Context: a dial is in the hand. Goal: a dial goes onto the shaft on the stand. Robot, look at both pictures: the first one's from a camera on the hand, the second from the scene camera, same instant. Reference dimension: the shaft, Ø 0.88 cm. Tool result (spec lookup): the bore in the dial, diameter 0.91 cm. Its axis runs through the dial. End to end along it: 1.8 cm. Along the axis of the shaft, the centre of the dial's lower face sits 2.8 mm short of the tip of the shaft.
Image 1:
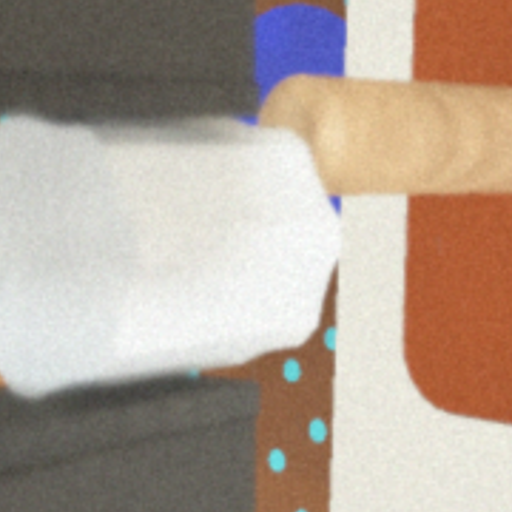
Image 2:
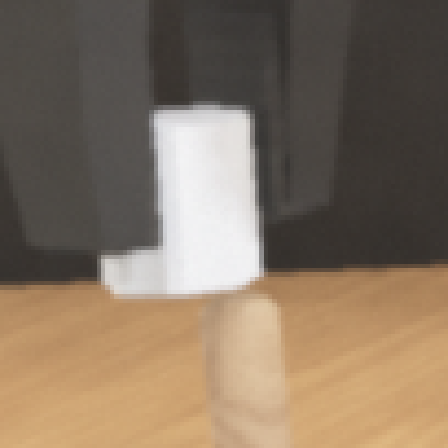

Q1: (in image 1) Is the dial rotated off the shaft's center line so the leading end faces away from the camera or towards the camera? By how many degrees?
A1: away, 3°

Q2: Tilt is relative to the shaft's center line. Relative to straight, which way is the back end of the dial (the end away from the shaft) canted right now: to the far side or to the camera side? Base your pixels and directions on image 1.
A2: Camera side

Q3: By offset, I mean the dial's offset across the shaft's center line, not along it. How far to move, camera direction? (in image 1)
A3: 1 mm toward the camera.

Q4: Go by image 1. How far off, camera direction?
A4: 1 mm too far from the camera.
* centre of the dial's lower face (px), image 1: (247, 238)
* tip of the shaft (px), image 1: (285, 135)
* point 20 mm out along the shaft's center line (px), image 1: (48, 131)
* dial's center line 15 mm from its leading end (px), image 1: (77, 251)
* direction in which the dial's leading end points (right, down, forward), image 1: [0.54, 0.00, 0.84]
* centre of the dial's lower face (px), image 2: (181, 282)
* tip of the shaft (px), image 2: (236, 297)
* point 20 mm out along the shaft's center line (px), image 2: (217, 117)
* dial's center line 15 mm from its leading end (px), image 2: (171, 147)
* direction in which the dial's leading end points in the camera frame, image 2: [0.08, 0.99, 0.13]
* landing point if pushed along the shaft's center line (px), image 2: (184, 308)
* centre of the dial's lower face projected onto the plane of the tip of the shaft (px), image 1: (276, 237)

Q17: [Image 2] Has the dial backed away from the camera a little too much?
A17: No

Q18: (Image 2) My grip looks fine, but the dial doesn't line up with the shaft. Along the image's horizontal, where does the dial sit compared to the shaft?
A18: To the left of it.

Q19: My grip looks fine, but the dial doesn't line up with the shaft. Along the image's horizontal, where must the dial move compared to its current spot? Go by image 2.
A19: To the right of it.
